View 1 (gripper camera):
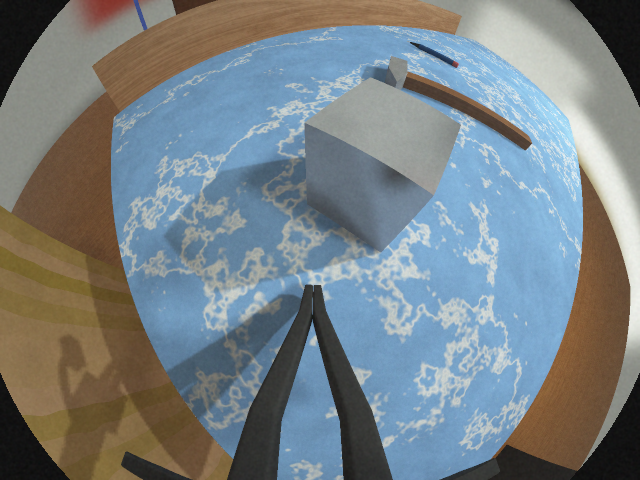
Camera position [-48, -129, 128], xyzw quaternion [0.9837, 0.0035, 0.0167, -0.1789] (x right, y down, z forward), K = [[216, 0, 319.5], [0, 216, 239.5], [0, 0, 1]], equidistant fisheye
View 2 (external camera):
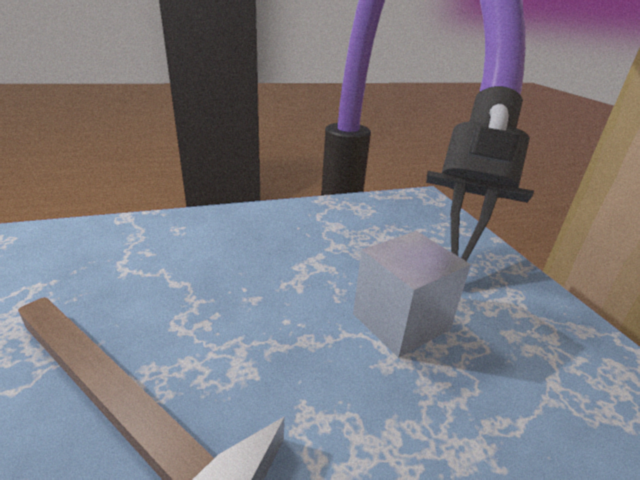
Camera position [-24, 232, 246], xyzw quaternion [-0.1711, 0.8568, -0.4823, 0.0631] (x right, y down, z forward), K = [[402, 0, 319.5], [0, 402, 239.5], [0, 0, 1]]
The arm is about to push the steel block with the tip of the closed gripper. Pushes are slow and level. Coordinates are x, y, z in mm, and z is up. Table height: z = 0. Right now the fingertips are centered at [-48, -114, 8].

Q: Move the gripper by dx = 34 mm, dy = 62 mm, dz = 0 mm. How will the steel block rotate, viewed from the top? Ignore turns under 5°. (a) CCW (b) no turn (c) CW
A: b
